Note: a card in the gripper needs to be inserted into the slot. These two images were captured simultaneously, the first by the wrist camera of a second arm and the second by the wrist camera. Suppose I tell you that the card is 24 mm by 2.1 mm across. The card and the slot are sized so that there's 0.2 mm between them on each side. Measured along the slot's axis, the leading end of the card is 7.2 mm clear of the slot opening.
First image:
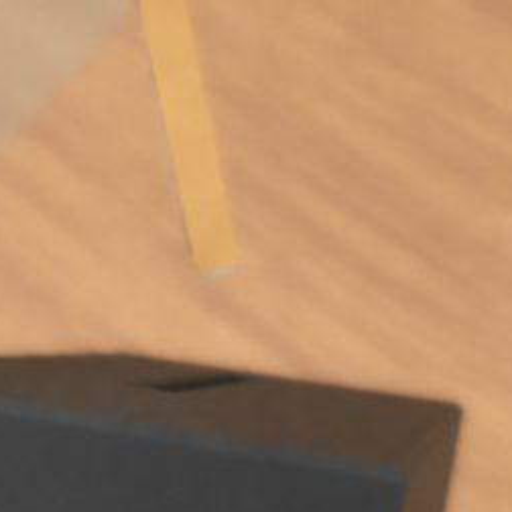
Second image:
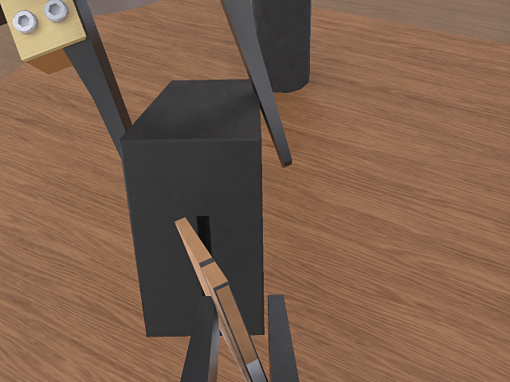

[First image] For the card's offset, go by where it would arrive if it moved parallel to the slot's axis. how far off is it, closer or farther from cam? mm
closer, 3 mm

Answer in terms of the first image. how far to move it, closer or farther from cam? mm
farther, 3 mm

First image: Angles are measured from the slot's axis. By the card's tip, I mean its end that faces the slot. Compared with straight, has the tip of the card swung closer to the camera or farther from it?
farther

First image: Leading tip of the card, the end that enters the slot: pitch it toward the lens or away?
Toward the lens

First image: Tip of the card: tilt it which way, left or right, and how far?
20° to the left

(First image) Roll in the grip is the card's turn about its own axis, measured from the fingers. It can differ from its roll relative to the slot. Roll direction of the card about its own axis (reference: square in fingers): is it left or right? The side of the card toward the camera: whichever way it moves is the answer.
Right

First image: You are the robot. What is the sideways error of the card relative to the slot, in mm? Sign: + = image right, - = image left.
-1 mm

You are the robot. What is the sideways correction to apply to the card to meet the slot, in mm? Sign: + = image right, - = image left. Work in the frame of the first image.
+1 mm

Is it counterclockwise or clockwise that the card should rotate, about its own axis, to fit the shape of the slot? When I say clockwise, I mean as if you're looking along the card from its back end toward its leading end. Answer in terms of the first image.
Clockwise

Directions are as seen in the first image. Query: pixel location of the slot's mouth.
(207, 380)

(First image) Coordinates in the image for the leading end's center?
(209, 259)

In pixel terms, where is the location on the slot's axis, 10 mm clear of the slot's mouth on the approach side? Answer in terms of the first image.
(231, 216)

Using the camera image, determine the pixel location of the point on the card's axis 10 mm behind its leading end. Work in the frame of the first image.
(172, 83)

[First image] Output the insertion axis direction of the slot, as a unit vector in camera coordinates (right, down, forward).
[-0.13, 0.98, 0.17]

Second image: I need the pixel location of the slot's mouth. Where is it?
(206, 268)

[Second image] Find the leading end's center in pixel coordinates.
(202, 273)

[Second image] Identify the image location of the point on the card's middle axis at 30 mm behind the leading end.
(247, 354)

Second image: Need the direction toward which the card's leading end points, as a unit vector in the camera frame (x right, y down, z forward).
[-0.31, -0.20, 0.93]

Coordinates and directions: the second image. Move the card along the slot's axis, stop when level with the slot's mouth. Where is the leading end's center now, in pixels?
(205, 254)

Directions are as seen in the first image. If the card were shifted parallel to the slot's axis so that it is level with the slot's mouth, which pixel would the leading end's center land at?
(192, 382)
